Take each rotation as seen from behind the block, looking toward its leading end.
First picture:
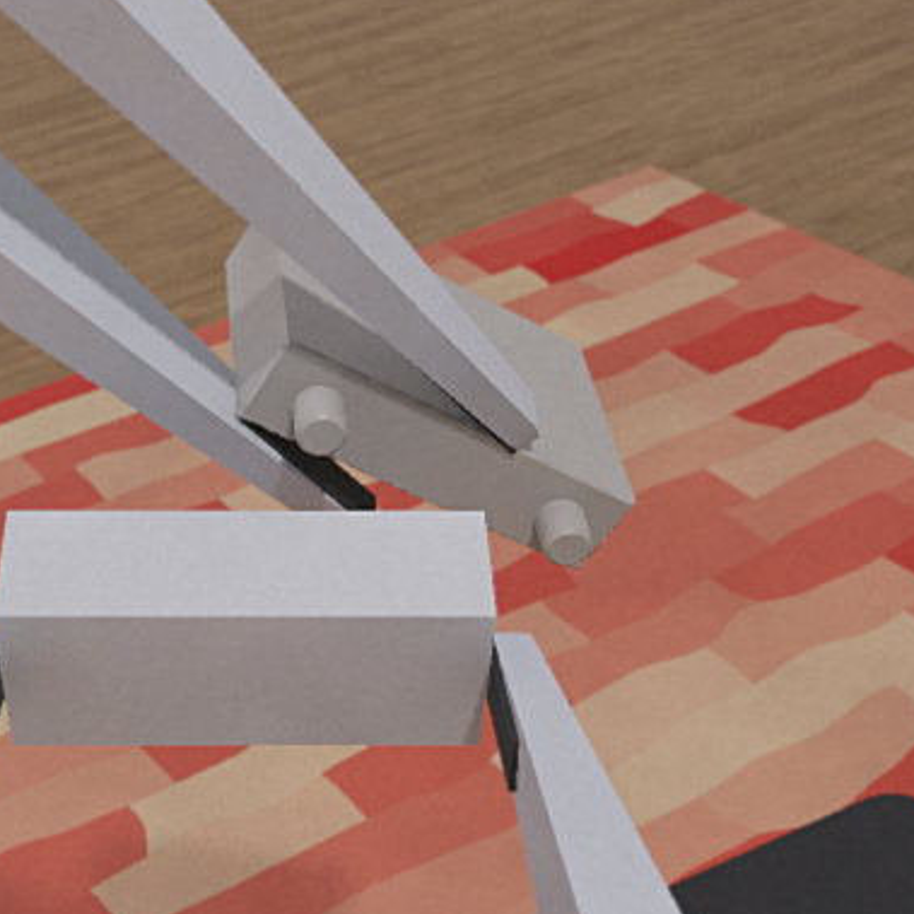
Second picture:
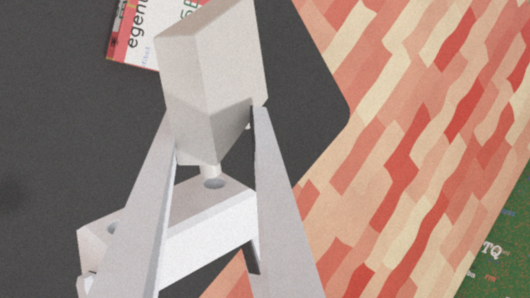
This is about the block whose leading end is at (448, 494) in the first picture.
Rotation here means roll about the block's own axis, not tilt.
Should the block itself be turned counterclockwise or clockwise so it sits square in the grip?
Counterclockwise
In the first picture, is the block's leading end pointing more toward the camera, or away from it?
Toward
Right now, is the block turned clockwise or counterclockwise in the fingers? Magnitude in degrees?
19° clockwise
